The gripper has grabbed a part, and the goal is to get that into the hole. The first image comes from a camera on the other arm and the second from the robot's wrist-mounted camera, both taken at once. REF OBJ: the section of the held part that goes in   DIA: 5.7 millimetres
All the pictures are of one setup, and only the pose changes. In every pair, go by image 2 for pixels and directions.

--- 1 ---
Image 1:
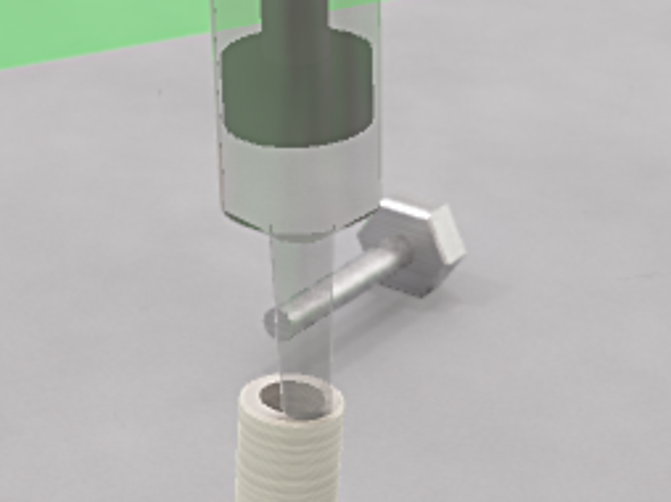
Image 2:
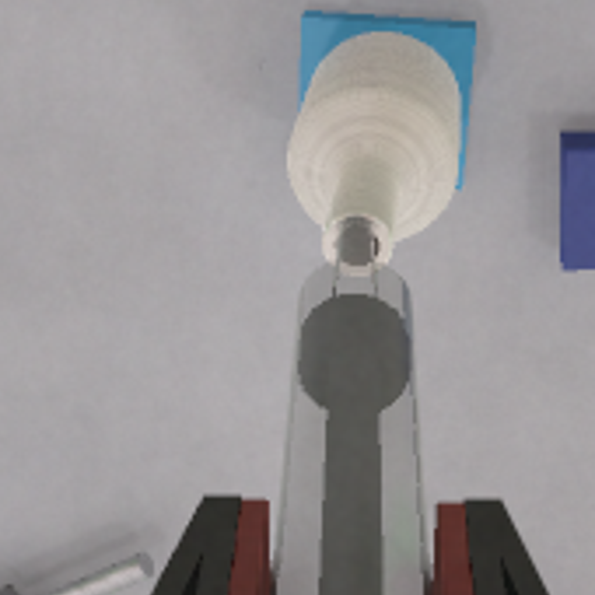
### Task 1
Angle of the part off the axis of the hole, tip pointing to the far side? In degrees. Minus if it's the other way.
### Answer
0

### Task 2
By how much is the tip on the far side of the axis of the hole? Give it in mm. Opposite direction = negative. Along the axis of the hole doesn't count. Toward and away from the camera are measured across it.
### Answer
-3

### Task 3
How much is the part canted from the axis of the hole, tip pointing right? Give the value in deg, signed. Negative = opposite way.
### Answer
-5

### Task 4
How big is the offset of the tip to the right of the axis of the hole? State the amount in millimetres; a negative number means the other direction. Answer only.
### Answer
-1
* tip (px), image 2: [355, 229]
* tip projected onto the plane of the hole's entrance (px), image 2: [356, 228]
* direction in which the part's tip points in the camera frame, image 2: [0.00, -0.45, 0.89]

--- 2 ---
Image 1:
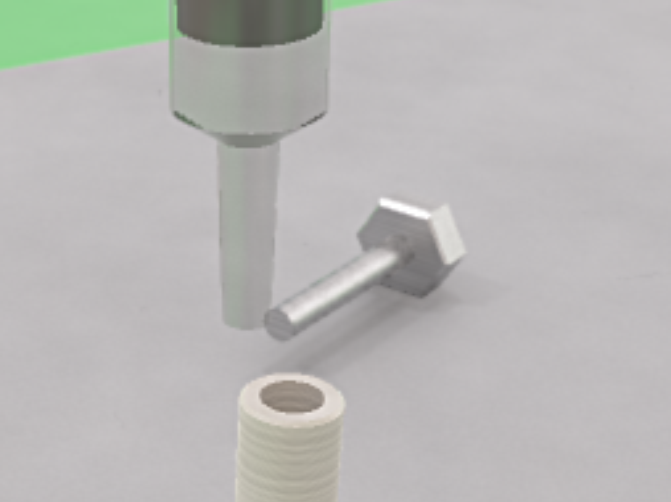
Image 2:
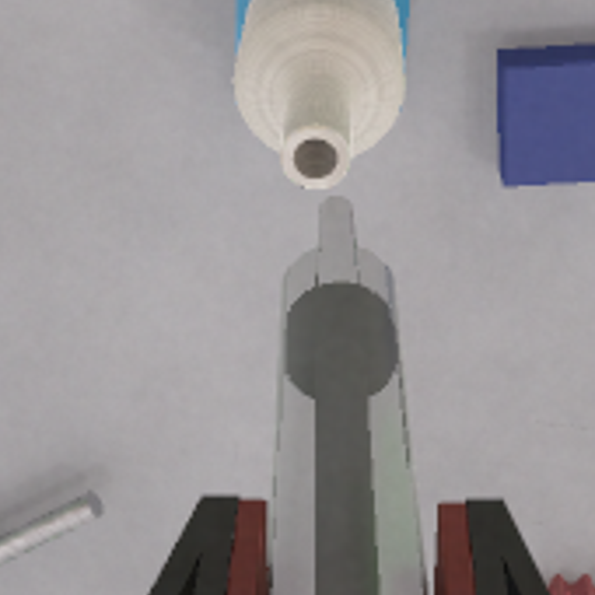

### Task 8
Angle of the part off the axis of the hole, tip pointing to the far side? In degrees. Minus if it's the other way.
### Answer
-2

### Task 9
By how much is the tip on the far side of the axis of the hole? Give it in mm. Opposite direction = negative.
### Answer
5

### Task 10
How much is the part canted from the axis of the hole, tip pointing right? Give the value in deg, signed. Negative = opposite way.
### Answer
-1

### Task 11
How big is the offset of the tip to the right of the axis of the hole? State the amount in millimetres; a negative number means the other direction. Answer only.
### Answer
3
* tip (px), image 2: [335, 210]
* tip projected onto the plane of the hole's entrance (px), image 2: [336, 190]
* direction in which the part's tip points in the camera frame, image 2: [-0.04, -0.48, 0.87]

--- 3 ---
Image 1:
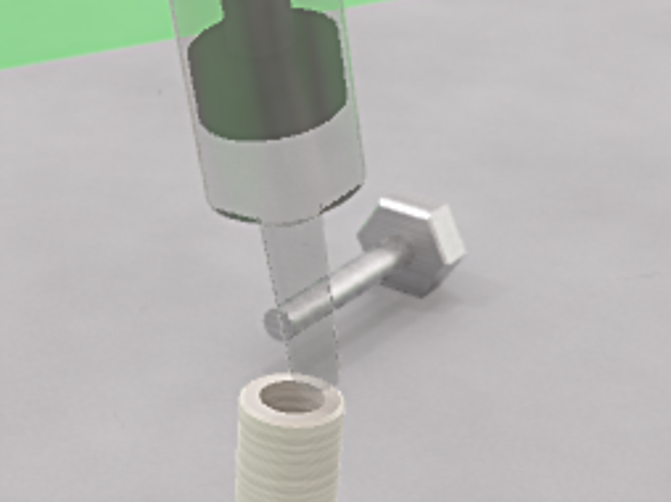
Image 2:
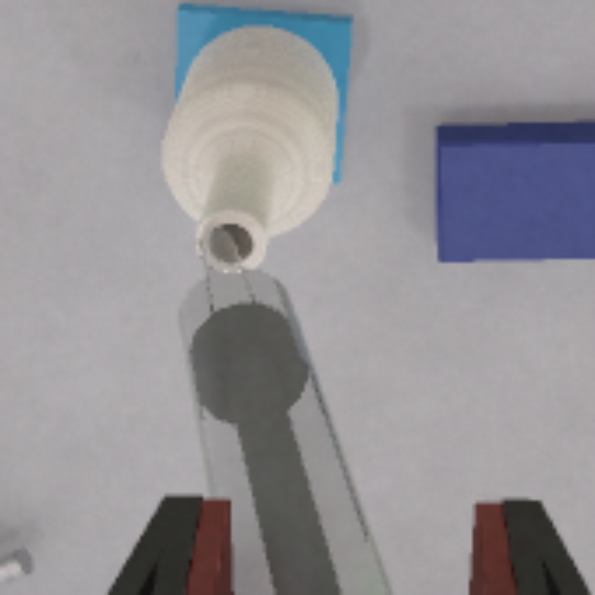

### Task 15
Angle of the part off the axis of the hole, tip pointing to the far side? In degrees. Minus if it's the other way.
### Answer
4

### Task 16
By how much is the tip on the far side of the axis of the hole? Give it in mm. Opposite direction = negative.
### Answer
-1

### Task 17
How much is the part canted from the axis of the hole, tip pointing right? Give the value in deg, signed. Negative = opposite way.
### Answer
-12

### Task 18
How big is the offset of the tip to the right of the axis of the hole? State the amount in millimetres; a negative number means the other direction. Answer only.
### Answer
-2
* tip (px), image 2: [216, 243]
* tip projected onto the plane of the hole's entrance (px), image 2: [218, 235]
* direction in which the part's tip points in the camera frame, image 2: [-0.22, -0.42, 0.88]

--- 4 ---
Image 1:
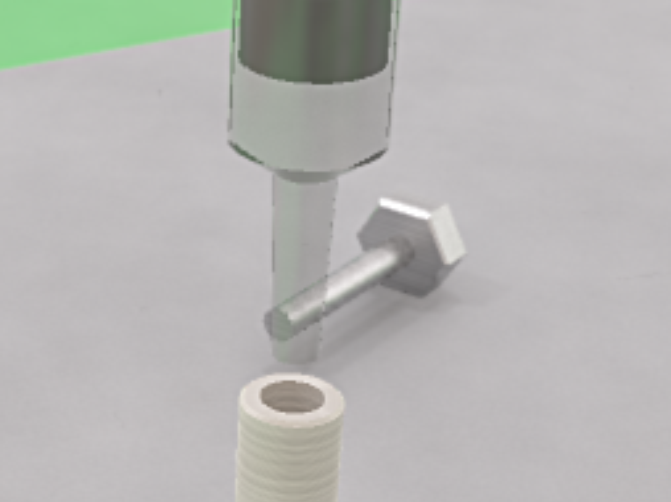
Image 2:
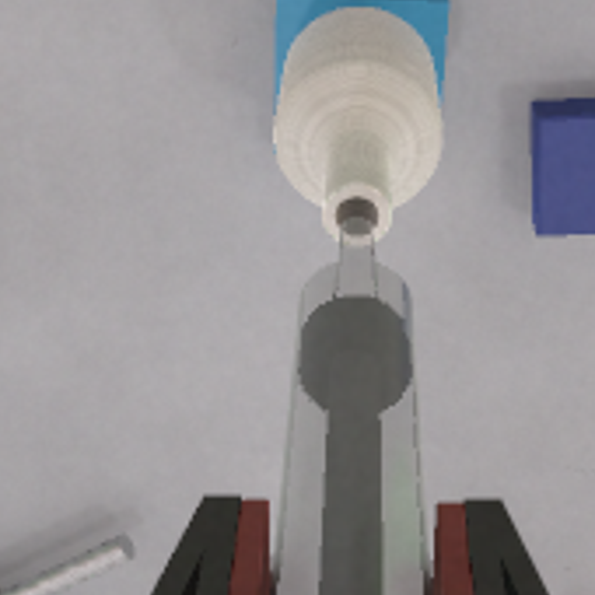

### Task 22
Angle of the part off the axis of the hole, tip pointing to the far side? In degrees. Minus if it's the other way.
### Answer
0

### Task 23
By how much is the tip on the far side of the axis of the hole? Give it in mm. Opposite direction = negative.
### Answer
0

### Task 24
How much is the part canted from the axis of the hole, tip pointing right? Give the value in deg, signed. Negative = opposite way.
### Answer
0

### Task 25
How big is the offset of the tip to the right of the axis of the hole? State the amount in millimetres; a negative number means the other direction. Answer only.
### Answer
0
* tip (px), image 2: [356, 231]
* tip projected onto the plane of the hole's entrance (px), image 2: [357, 216]
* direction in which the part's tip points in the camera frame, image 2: [0.00, -0.44, 0.90]

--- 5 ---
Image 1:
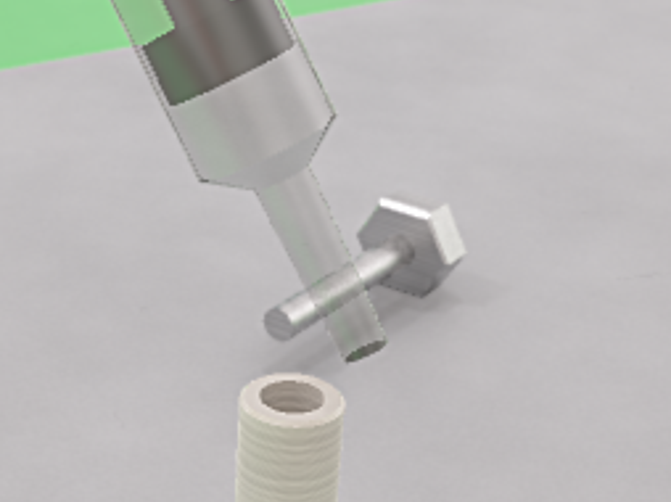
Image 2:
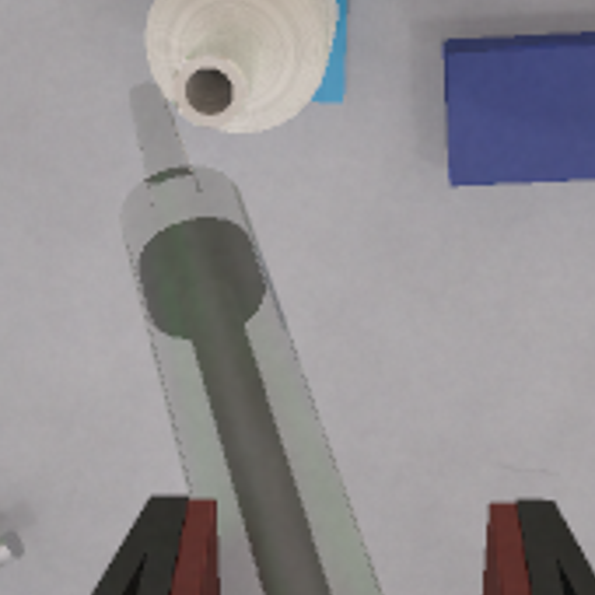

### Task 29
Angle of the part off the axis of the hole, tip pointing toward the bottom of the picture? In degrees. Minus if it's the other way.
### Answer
-24

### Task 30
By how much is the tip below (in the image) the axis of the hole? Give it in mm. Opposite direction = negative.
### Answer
0

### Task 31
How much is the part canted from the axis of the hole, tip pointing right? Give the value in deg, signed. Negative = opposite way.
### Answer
-19

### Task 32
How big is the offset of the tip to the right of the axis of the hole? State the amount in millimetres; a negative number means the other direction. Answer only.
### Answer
-7
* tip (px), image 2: [146, 97]
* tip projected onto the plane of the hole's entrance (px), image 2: [151, 90]
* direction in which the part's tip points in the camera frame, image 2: [-0.30, -0.68, 0.67]

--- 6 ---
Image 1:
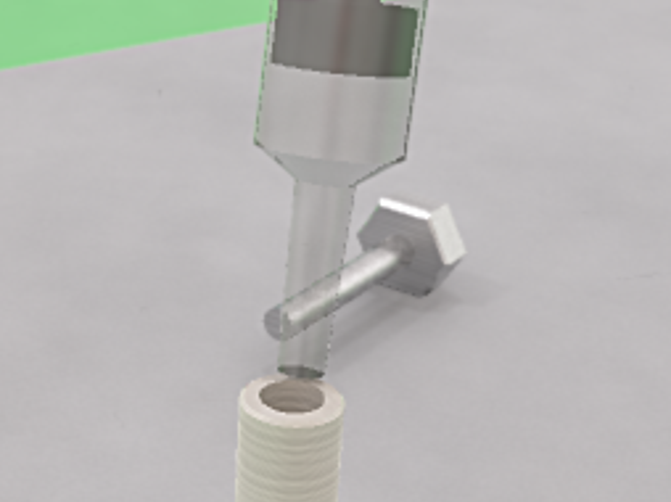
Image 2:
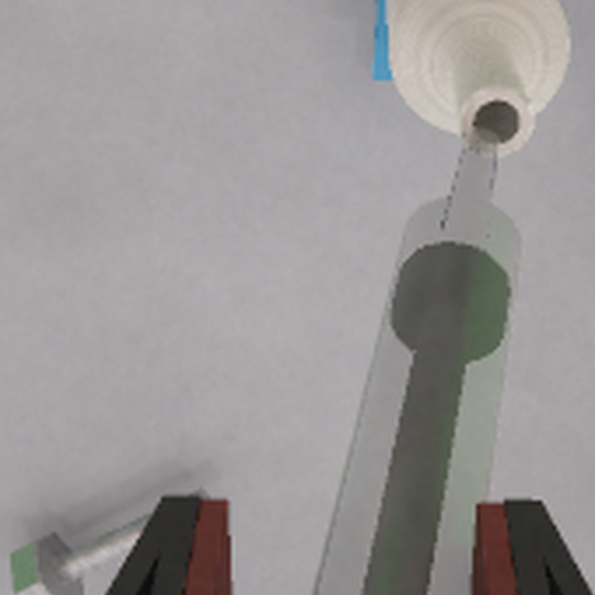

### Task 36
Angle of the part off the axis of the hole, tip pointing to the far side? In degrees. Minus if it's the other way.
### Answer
-9

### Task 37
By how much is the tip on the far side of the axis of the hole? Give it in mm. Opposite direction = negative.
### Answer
2

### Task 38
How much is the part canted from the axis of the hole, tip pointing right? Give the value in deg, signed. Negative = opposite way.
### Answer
13

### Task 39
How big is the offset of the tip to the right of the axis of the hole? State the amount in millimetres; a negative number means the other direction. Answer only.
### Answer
-2
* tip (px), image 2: [481, 142]
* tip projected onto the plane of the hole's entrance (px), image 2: [481, 139]
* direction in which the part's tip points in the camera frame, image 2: [0.18, -0.61, 0.77]
